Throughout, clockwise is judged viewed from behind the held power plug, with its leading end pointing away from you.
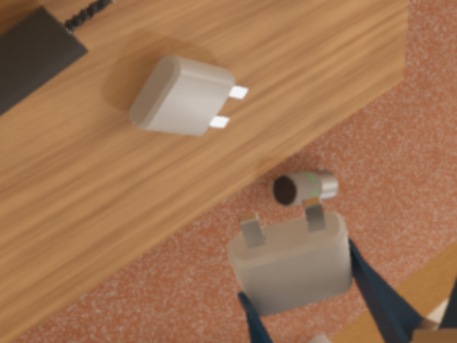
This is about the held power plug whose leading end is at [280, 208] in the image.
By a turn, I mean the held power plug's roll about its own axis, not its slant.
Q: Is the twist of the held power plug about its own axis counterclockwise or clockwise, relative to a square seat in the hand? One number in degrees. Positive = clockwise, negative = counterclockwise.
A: -18

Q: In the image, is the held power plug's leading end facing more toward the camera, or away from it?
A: Toward
